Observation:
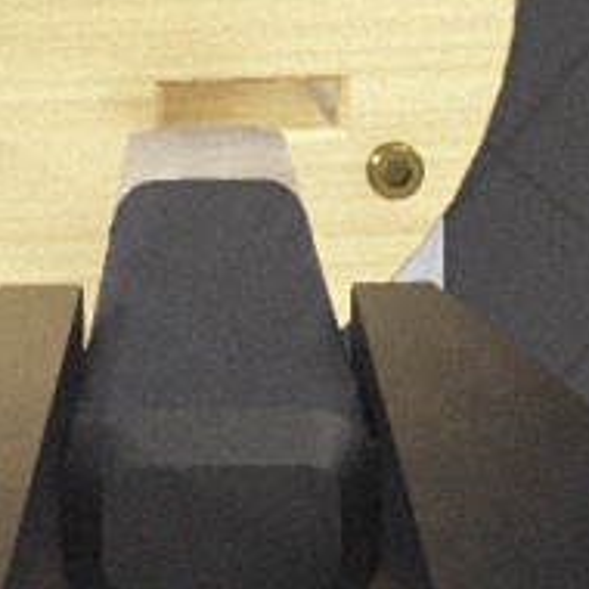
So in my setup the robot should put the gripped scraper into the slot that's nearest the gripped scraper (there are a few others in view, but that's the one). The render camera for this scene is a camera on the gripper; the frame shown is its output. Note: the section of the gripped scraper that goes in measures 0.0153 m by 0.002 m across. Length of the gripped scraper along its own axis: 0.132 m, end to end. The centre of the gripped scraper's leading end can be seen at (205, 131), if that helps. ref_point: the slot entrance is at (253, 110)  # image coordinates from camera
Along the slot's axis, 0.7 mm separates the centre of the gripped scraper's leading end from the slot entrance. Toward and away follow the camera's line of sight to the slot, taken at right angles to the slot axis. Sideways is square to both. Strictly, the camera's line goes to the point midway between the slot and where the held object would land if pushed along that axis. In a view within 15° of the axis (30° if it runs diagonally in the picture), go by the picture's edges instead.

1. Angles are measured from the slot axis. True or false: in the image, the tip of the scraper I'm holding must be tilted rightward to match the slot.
False

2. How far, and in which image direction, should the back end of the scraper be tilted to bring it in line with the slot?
2.9° to the right

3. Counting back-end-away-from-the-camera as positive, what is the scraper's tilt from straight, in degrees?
-10.2 degrees

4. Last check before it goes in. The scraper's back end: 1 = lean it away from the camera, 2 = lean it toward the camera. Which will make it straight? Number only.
1

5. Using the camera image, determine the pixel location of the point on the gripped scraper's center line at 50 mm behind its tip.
(208, 213)

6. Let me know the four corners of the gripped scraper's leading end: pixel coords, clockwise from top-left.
(168, 126), (242, 125), (242, 135), (169, 136)

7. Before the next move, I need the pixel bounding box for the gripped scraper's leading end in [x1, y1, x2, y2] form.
[168, 125, 242, 136]

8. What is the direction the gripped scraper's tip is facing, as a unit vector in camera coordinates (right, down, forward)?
[-0.02, -0.03, 1.00]

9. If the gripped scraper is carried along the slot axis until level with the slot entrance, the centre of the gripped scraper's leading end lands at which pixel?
(204, 129)

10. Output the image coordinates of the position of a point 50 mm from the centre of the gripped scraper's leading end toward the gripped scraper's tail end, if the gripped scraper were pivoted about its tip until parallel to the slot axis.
(290, 291)
